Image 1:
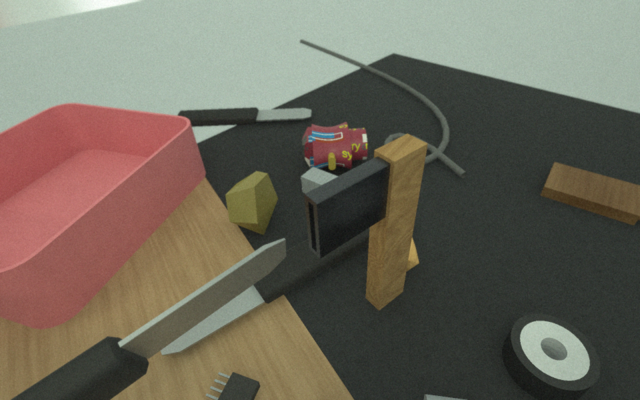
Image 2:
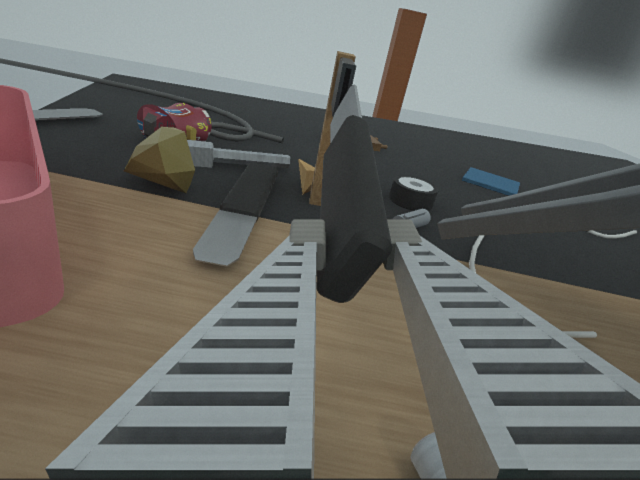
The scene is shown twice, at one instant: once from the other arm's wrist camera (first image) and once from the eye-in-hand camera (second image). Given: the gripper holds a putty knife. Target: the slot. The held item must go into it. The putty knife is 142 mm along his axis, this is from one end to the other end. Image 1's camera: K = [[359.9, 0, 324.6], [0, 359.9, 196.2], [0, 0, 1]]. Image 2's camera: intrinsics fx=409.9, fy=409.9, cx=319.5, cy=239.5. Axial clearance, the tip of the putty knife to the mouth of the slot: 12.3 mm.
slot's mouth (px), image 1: [312, 228]
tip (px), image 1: [285, 247]
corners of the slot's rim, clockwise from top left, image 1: [307, 201], [313, 205], [316, 252], [312, 248]
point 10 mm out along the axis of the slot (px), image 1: [290, 240]
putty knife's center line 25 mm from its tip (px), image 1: [225, 288]
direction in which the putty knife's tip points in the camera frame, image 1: [0.77, -0.51, 0.38]
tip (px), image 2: [343, 100]
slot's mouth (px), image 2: [344, 92]
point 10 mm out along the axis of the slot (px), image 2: [344, 95]
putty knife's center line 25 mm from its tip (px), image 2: [343, 116]
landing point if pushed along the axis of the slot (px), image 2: [342, 96]
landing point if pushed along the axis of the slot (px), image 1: [312, 231]
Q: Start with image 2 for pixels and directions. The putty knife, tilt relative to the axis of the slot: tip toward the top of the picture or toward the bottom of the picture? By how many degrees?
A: 6.6° up
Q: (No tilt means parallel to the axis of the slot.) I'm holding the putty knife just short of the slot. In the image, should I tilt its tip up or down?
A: Down
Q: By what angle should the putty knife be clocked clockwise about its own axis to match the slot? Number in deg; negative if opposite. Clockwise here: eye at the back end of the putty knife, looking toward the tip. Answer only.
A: -18.6
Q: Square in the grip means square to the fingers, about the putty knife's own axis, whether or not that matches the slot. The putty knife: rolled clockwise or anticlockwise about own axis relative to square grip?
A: clockwise
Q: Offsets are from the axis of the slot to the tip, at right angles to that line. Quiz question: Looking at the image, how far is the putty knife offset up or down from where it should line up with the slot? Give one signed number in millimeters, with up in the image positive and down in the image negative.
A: -2.3 mm
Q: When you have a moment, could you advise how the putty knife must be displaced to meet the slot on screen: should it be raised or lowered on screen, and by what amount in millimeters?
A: Raised, 2.3 mm
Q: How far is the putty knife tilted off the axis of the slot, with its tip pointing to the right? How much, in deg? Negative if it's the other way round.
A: 1.3
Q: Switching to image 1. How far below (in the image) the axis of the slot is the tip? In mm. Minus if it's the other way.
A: 1.2
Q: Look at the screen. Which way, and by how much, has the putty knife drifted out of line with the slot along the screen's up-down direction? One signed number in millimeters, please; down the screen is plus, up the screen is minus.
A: +1.2 mm
